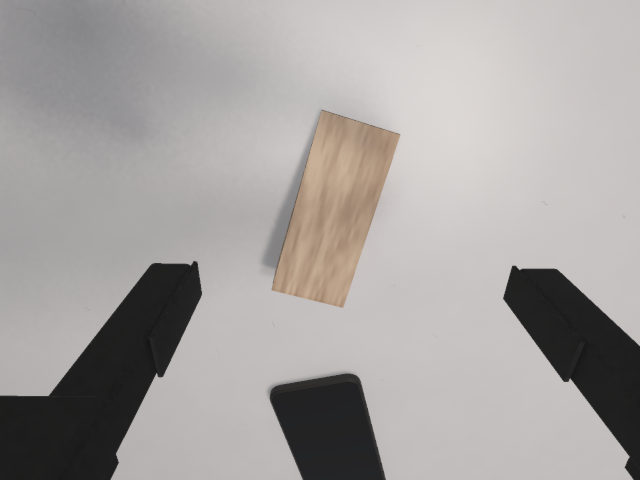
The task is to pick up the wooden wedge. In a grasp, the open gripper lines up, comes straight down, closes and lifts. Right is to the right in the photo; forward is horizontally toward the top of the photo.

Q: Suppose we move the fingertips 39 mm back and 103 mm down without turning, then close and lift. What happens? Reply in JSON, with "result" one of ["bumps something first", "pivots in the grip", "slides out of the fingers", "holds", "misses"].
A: {"result": "holds"}

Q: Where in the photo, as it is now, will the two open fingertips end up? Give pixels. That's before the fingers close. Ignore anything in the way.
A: [255, 241] and [421, 244]

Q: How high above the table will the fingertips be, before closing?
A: 7 mm
